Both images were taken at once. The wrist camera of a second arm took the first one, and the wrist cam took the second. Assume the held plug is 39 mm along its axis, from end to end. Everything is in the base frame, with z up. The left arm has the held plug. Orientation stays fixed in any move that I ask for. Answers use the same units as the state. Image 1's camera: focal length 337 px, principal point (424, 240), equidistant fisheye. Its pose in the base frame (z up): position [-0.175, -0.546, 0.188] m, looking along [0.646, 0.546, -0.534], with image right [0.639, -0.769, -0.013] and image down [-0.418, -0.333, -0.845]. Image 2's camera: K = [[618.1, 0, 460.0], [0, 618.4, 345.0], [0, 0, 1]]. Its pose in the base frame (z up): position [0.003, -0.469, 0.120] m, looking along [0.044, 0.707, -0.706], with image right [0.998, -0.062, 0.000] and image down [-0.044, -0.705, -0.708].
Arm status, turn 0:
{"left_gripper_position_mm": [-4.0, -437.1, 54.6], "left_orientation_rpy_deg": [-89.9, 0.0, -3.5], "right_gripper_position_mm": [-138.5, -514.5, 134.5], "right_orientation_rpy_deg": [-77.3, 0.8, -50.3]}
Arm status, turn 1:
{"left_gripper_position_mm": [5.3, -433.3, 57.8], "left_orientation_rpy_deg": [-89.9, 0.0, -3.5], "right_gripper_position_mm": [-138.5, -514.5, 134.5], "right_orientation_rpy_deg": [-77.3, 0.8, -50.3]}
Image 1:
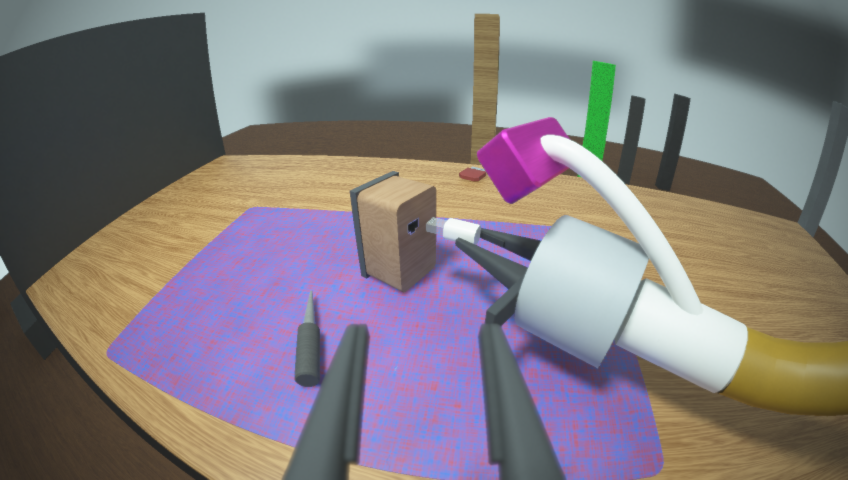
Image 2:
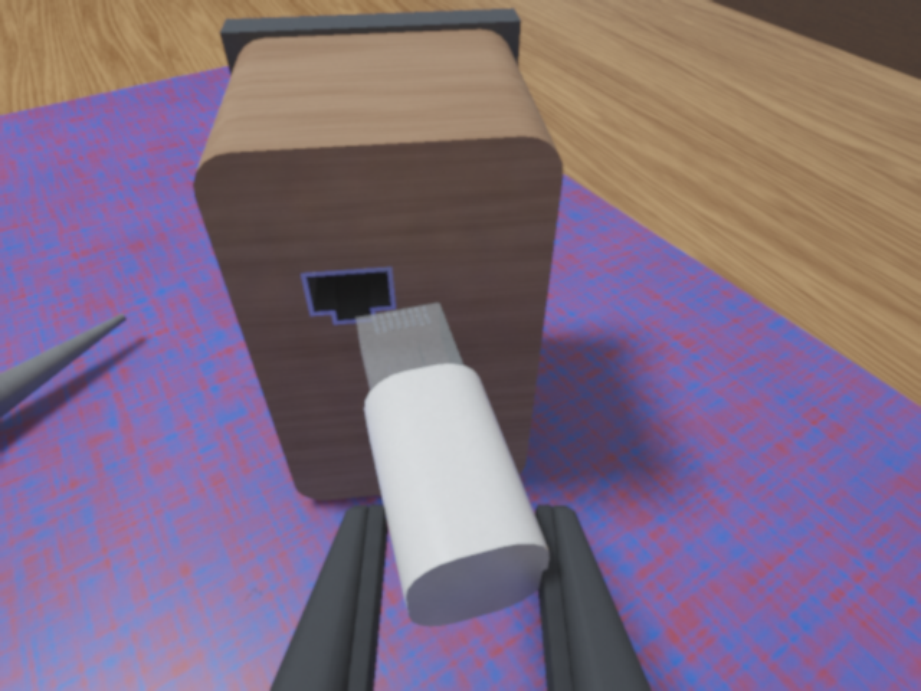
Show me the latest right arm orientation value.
[-77.3, 0.8, -50.3]
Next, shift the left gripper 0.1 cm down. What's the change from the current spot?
[0.0, 0.0, -1.0]
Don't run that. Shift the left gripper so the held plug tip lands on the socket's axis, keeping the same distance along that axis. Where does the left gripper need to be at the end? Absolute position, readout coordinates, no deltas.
[-1.9, -433.7, 56.3]
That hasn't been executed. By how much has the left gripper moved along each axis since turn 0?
[9.3, 3.8, 3.2]
